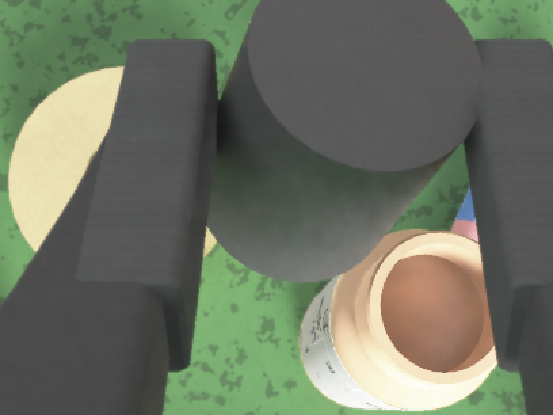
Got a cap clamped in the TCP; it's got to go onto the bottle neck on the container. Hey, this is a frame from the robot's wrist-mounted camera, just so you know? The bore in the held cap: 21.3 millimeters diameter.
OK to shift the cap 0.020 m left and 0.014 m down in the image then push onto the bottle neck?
Not yet. That move goes the wrong way. Swing the cap's back end 10 degrees left and 14 degrees down in the image, pivoting on its leading end. Move the cap 0.020 m right and 0.014 m down in the image. Then guide it straight on.
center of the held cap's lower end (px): (293, 186)
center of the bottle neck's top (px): (442, 306)
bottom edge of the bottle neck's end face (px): (445, 384)
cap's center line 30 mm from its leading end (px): (364, 66)
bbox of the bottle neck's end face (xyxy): [370, 233, 514, 383]
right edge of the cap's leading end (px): (388, 195)
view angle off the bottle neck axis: 12 degrees
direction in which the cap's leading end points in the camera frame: [-0.27, 0.53, 0.80]

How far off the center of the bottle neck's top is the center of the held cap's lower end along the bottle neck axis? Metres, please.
Can't tell exactly when looking along the axis: about 0.007 to 0.023 m. A look from the side would settle it.
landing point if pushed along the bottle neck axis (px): (288, 200)
